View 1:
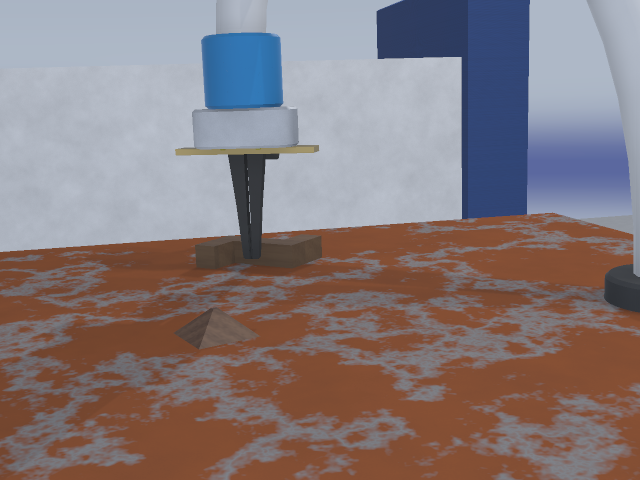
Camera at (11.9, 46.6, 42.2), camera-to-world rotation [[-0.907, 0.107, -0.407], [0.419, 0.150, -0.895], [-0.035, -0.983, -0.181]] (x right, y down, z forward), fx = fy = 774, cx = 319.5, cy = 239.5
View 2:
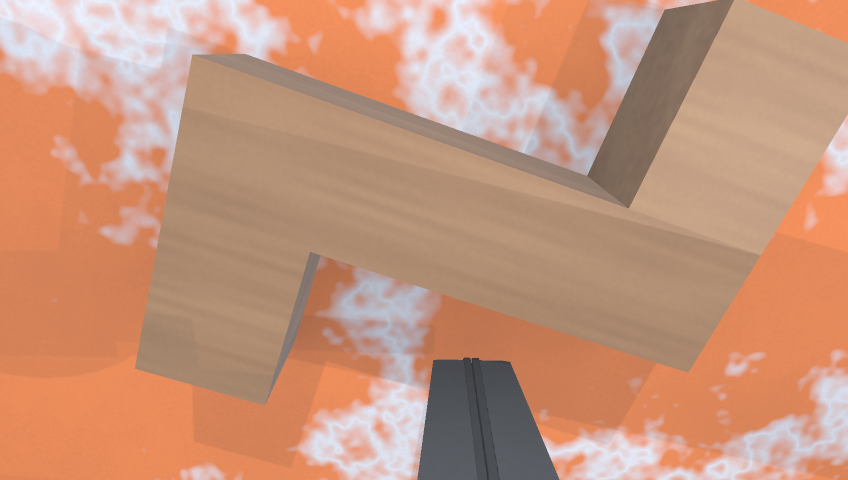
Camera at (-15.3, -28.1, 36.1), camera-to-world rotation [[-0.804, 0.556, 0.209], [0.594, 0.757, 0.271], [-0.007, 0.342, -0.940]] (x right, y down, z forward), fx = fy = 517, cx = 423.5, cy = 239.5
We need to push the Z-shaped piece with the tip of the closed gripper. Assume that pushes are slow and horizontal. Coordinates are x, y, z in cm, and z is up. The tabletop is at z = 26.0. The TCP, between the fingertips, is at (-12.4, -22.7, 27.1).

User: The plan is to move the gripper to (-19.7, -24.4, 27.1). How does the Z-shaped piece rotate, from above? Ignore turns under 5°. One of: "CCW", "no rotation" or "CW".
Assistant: CCW

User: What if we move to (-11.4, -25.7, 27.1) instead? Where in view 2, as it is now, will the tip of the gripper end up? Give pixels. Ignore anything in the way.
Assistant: (337, 289)

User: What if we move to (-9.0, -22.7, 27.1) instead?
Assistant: (341, 450)

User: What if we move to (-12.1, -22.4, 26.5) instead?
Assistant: (463, 370)
